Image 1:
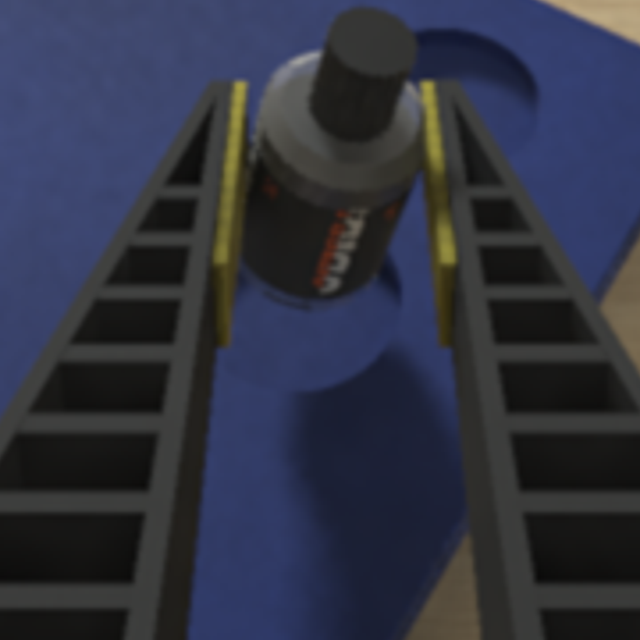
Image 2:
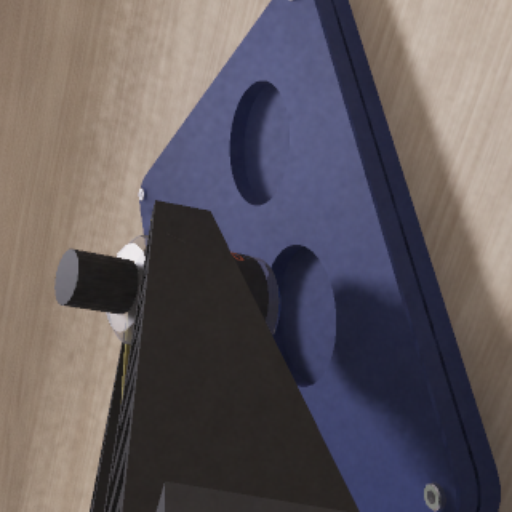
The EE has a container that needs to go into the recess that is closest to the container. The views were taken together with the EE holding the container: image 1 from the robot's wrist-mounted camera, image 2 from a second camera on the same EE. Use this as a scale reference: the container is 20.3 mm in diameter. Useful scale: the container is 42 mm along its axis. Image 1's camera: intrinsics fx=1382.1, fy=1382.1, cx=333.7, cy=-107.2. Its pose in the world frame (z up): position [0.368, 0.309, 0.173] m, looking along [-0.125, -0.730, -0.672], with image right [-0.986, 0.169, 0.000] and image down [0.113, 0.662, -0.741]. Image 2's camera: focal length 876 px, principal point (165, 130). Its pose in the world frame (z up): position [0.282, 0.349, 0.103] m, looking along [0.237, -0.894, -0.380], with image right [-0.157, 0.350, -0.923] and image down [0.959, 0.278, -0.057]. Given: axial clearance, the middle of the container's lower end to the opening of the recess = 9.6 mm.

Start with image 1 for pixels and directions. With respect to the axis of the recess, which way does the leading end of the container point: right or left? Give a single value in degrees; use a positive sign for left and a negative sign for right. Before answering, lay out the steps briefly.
Leading end at (303, 248)
30 mm back along its center line: (351, 105)
If it were straight, that would be at (299, 101)
The difference has a component of 51.4 px right
At about 8.63 px/mm, that's 51.4 / 8.63 = 6.0 mm
Its tail end leans asin(6.0 / 30) = 12° that way, so its leading end points left
So: 12

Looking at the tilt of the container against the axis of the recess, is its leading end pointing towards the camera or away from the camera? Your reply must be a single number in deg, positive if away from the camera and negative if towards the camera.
1
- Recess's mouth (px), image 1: (296, 292)
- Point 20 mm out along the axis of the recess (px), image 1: (293, 205)
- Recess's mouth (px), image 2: (297, 314)
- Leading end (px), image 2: (255, 309)
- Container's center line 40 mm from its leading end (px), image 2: (74, 278)
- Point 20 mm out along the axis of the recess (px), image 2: (208, 316)
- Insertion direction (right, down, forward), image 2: [0.92, 0.06, 0.38]
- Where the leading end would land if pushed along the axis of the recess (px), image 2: (297, 308)
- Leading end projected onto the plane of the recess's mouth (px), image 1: (304, 288)
